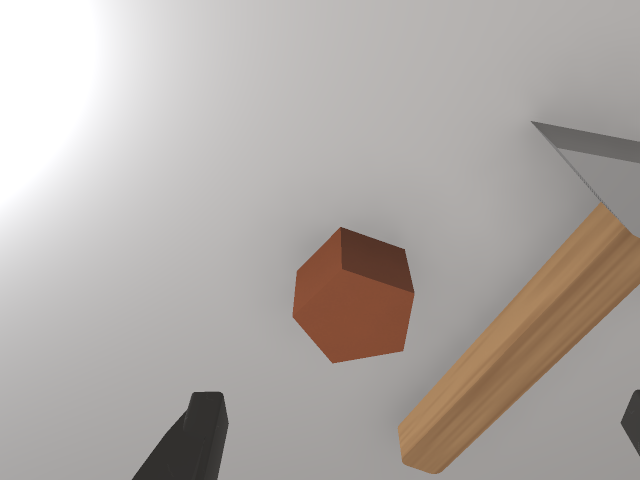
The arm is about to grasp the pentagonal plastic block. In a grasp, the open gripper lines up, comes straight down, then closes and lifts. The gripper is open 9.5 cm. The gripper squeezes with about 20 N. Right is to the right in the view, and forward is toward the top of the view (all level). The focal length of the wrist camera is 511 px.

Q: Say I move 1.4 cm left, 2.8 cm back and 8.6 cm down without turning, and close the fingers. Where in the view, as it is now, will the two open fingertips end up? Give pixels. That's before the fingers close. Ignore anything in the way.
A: [236, 285] and [467, 282]

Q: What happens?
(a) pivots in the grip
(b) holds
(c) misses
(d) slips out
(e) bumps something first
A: b

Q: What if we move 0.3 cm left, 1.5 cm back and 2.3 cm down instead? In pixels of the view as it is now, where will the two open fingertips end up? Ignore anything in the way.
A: [235, 379] and [561, 378]

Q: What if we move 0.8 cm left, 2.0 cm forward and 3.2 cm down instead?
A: [212, 264] and [563, 260]

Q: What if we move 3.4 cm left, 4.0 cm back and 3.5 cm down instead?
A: [157, 402] and [436, 401]
